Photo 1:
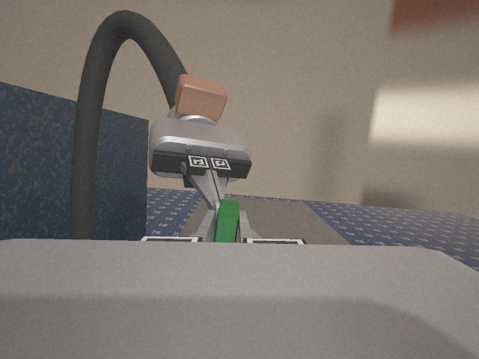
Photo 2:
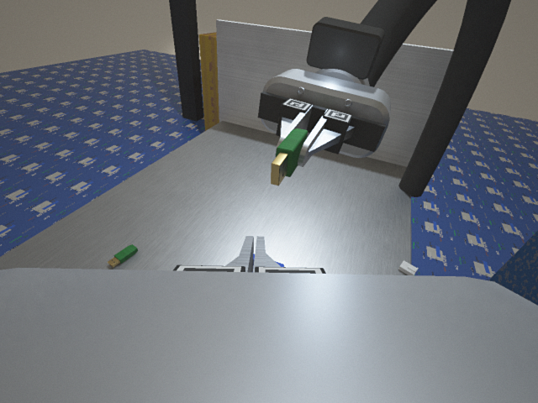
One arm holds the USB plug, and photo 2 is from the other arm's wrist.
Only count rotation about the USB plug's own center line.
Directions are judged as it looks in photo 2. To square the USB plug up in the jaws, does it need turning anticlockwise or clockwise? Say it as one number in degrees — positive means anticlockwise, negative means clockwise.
-7
